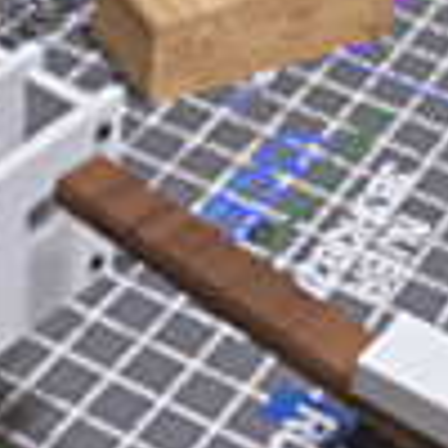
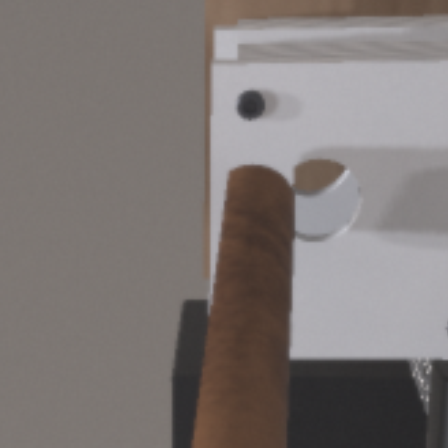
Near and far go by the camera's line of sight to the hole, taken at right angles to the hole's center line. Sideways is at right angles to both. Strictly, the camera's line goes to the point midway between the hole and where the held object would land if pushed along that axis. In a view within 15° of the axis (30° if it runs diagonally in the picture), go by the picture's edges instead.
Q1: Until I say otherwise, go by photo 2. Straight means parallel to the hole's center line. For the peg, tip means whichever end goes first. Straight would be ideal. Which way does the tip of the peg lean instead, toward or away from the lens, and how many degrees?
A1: Toward the lens, 5.6°
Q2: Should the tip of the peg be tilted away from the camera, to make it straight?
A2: Yes
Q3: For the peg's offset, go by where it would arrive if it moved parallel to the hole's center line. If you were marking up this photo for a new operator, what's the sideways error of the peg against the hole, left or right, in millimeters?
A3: Left, 9.2 mm
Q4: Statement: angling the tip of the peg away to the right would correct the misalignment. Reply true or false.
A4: false
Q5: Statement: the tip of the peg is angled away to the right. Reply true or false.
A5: true
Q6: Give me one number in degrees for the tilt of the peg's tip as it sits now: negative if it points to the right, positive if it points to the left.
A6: -3.0°
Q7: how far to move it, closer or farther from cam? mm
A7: farther, 2.5 mm
